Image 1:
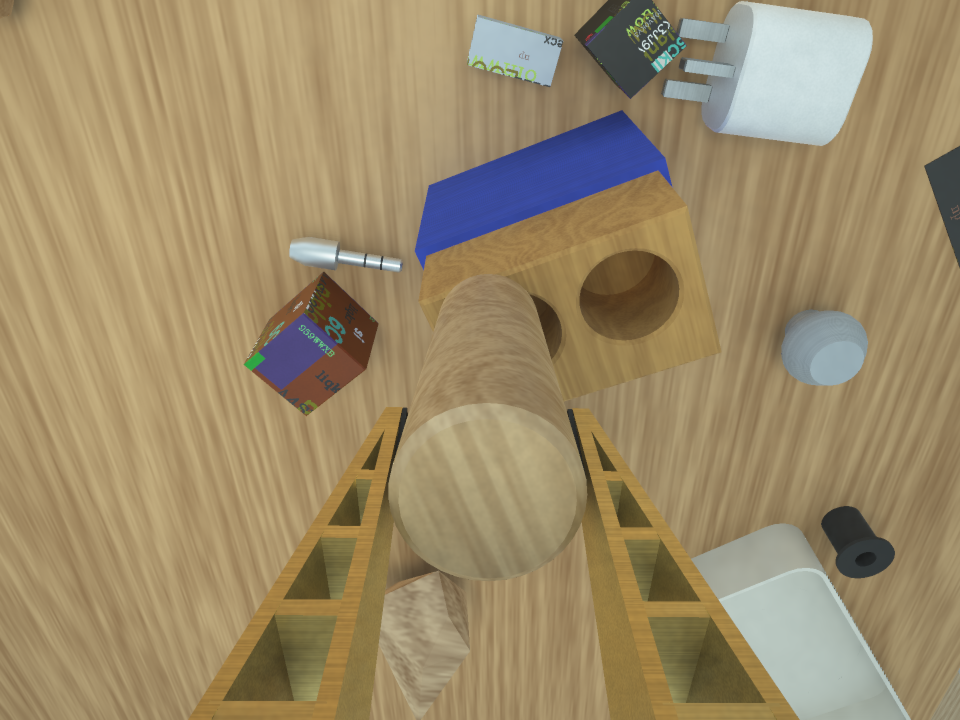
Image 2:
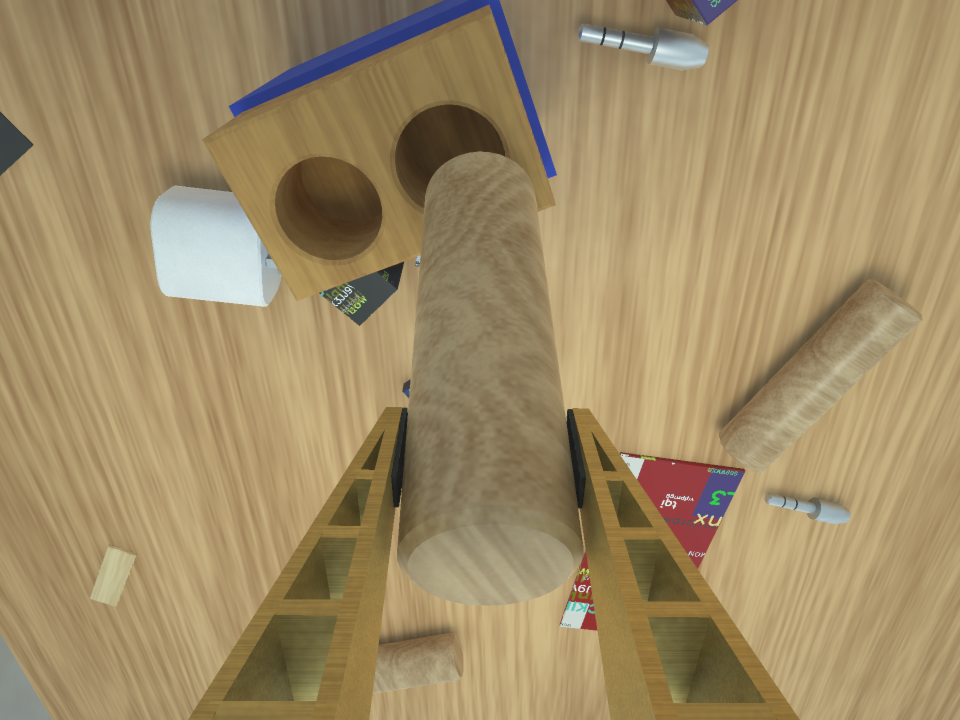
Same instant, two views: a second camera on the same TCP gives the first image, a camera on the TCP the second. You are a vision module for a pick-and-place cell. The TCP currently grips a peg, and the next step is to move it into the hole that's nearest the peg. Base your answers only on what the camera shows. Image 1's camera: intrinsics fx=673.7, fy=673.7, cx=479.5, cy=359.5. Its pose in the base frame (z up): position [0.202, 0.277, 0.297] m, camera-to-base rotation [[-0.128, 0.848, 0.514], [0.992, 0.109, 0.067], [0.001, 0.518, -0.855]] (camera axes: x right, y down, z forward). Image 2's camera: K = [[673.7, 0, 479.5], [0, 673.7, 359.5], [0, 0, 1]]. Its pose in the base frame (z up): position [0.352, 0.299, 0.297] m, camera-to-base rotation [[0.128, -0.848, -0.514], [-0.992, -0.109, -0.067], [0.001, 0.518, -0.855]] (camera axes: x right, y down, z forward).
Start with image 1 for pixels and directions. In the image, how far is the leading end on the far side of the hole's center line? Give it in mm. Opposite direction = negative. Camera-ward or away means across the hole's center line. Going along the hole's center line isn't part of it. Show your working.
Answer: Image 1: leading end at (488, 322), hole at (514, 337)
Image 2: leading end at (480, 199), hole at (450, 163)
Let g be the gap along the axis, d the offset away from image 1's camera, and s the offset to the right in image 1
s ≈ -7.5 mm
In image 1 it looks -5.4 mm out along the axis: 0.49 g + 0.87 d + 0.03 s = -5.4
In image 2 it looks 7.8 mm out along the axis: 0.26 g - 0.94 d + 0.22 s = 7.8
Solving: g = 4.9 mm, d = -8.7 mm
=> -8.7

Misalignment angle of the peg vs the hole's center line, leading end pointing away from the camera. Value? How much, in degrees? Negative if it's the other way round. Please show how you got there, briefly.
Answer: Leading end at (488, 322)
50 mm back along its center line: (488, 375)
If it were straight, that would be at (490, 422)
The difference has a component of 42.9 px towards the camera
At about 3.58 px/mm, that's 42.9 / 3.58 = 12.0 mm
Its back end leans asin(12.0 / 50) = 14° that way, so its leading end points away from the camera
=> 14
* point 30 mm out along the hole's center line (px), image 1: (518, 391)
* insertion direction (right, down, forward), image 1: [0.00, -0.52, 0.86]
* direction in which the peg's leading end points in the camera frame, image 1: [0.01, -0.30, 0.95]
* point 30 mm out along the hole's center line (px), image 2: (445, 198)
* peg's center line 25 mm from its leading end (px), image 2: (481, 254)
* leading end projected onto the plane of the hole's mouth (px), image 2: (480, 193)
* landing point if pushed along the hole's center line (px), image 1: (488, 314)

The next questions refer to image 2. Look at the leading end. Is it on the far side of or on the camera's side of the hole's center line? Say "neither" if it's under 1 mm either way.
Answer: far side
